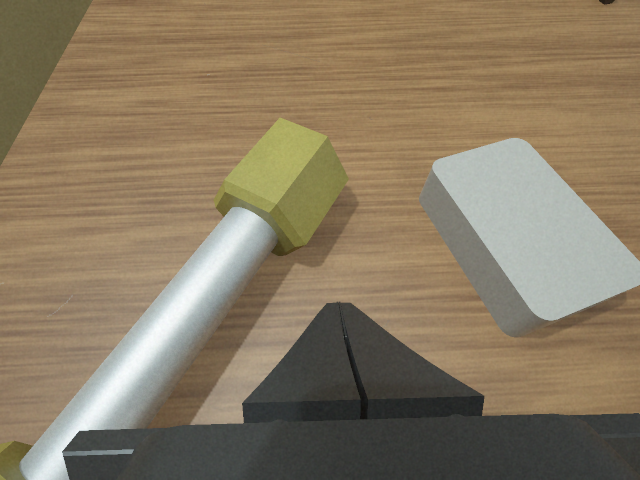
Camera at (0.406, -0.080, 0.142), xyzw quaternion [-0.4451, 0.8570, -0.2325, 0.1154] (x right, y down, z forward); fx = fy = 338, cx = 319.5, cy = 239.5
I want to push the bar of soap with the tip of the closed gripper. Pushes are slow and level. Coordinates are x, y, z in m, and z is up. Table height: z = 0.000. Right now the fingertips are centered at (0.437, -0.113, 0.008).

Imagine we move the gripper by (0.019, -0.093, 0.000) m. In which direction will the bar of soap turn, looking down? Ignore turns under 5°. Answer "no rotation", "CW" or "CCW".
CW
